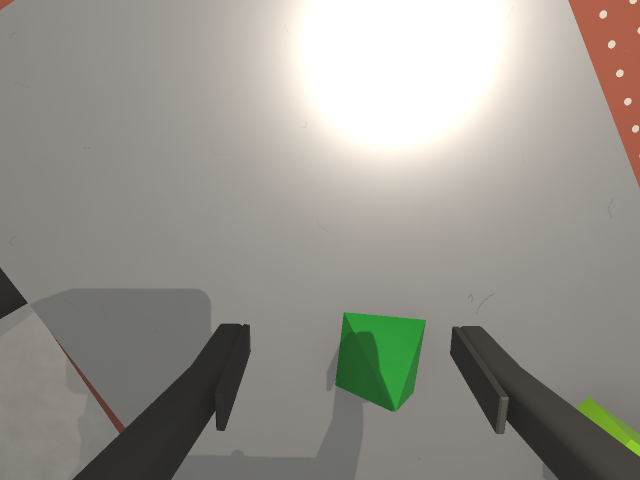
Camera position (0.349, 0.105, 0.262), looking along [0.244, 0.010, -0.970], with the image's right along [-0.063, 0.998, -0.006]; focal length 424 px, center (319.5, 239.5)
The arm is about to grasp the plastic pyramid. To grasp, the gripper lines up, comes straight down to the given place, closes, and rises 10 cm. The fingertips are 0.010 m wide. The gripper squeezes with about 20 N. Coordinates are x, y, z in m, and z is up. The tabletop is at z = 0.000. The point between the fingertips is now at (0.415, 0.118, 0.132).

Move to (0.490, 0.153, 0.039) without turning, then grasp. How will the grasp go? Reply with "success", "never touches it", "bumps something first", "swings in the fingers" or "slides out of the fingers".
success
